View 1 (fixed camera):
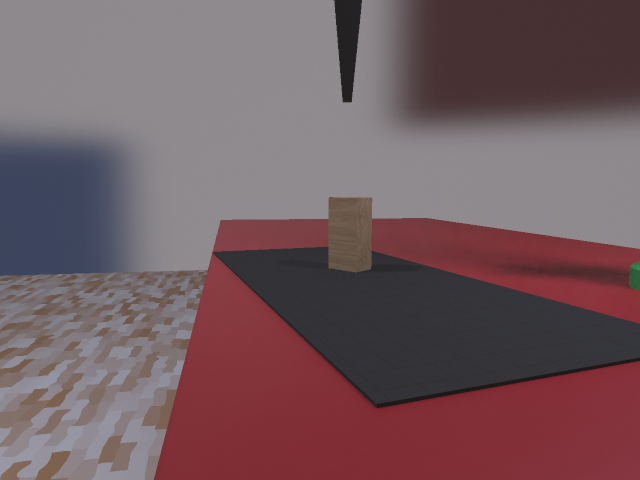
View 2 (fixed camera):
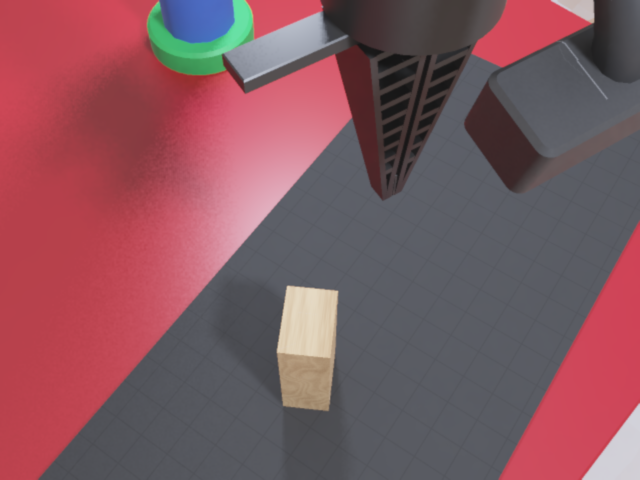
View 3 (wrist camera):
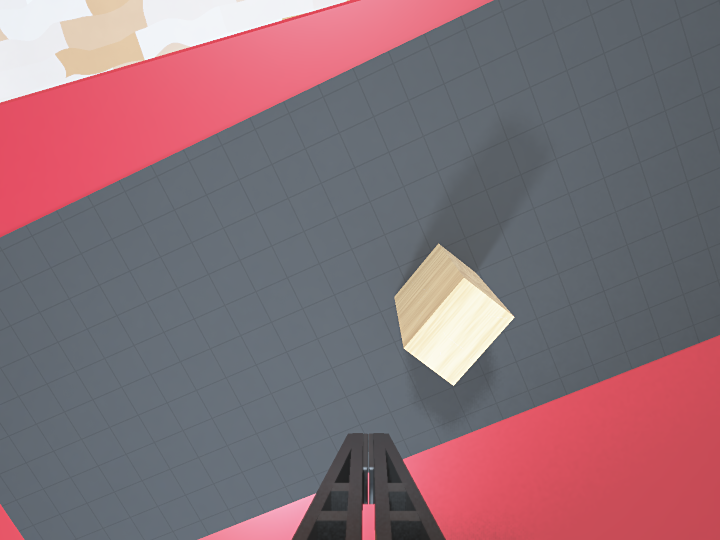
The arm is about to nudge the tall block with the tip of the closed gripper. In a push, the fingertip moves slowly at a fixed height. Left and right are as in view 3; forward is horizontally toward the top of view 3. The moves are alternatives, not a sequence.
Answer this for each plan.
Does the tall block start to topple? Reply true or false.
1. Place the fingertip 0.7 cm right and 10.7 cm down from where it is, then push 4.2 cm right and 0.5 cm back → true
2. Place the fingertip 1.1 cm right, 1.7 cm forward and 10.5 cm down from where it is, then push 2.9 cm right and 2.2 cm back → true
